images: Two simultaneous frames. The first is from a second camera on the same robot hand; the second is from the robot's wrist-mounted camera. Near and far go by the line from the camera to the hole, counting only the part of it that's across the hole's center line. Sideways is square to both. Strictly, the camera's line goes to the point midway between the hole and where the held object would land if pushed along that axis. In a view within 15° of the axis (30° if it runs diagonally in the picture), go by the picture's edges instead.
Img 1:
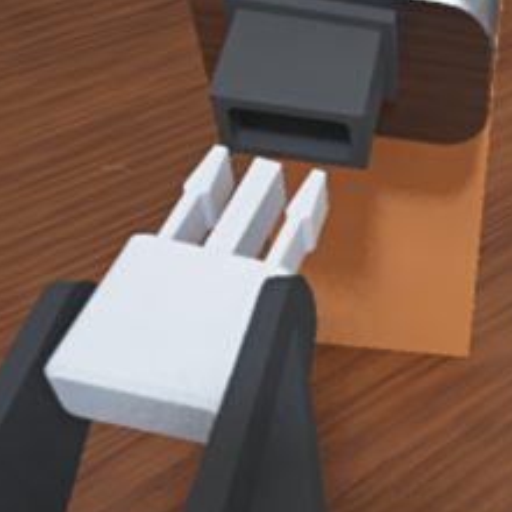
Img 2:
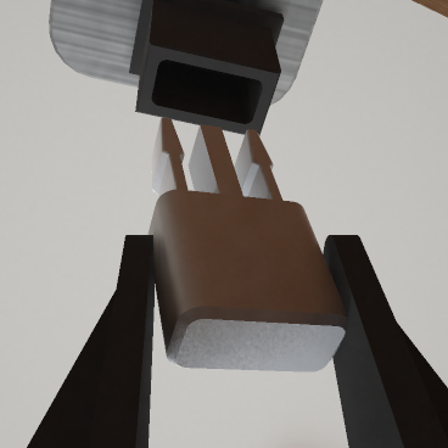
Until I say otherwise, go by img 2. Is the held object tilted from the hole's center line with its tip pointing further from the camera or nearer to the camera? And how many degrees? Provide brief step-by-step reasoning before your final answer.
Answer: Tip at [203, 144]
30 mm back along its center line: [241, 276]
If it were straight, that would be at [208, 263]
The difference has a component of 17.4 px further from the camera
At about 6.03 px/mm, that's 17.4 / 6.03 = 2.9 mm
Its rear end leans asin(2.9 / 30) = 6° that way, so its tip points nearer to the camera
=> Nearer, 6°

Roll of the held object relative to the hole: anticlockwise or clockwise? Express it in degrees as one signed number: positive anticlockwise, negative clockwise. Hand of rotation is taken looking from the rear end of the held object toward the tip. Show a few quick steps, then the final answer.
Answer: Across its tip, its midline runs from [155, 138] to [250, 150]
Matched to the hole, that would run from [155, 139] to [250, 150]
So it's rolled about 0°
=> 0

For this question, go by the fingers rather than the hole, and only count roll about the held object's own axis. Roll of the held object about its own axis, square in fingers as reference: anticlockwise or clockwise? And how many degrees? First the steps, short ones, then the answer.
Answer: Across its tip, its midline runs from [155, 138] to [250, 150]
Square in the fingers, that would run from [154, 148] to [252, 140]
So it's rolled about 14° clockwise
=> Clockwise, 14°

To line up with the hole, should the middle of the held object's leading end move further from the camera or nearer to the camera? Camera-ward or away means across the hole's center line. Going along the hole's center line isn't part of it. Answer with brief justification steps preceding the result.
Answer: Img 2: tip at [203, 144], hole at [206, 92]
Img 1: tip at [272, 178], hole at [291, 134]
Let g be the gap along the axis, d the offset away from img 2's camera, and s the offset to the right in img 2
s ≈ -0.9 mm
In img 2 it looks 7.9 mm out along the axis: 0.42 g + 0.91 d + 0.01 s = 7.9
In img 1 it looks 6.9 mm out along the axis: 0.73 g - 0.58 d + 0.36 s = 6.9
Solving: g = 12.3 mm, d = 3.0 mm
=> Nearer

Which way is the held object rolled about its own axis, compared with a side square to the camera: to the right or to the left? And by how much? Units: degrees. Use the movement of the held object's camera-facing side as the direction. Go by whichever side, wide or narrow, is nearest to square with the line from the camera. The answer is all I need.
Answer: Right, 28°

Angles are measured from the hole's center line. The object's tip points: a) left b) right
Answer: a

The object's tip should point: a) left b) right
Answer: b
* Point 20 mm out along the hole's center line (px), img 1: [264, 231]
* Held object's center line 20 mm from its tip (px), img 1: [216, 278]
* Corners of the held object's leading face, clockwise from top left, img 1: [214, 145], [324, 172], [327, 209], [222, 183]
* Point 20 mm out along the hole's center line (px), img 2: [210, 152]
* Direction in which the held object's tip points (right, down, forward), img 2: [-0.14, -0.72, 0.68]
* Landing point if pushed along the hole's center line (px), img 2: [202, 109]
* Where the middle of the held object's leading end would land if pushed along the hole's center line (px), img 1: [289, 119]
